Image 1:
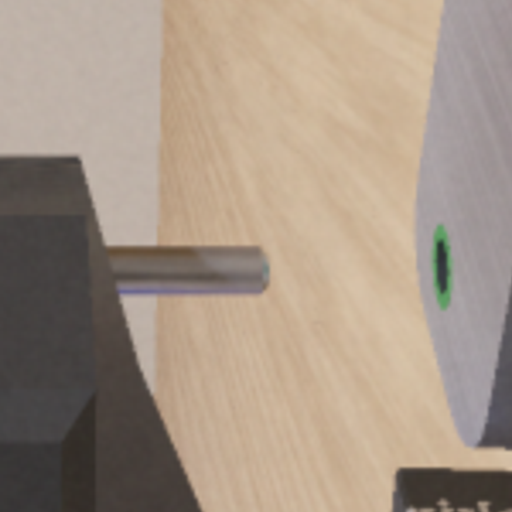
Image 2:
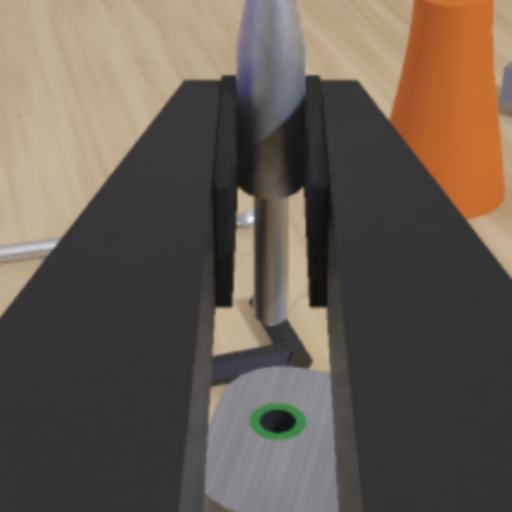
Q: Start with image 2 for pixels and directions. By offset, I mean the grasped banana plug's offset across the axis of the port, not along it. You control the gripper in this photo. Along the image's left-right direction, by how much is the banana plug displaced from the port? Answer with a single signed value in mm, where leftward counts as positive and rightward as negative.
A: +1.1 mm

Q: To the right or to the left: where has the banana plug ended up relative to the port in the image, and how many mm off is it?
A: To the left, 1.1 mm
